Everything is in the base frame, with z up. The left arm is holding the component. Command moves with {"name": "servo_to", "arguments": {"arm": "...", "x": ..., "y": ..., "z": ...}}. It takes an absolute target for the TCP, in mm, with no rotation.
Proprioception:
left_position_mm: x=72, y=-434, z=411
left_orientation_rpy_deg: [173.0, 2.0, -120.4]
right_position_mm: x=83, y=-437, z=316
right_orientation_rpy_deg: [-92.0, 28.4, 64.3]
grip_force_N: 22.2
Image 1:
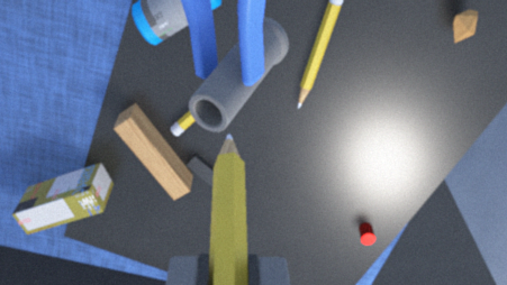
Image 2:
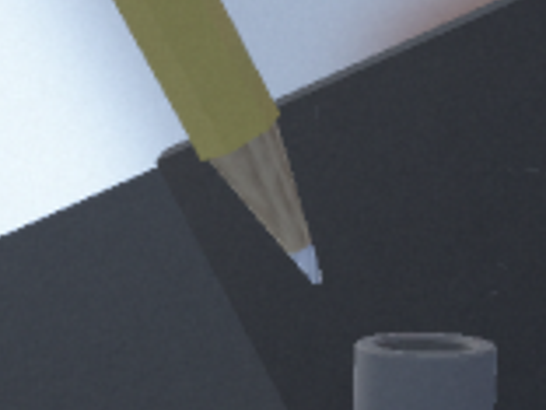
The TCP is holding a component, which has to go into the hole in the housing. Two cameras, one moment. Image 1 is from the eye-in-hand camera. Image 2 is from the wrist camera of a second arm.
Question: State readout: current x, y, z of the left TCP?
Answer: x=72, y=-434, z=411
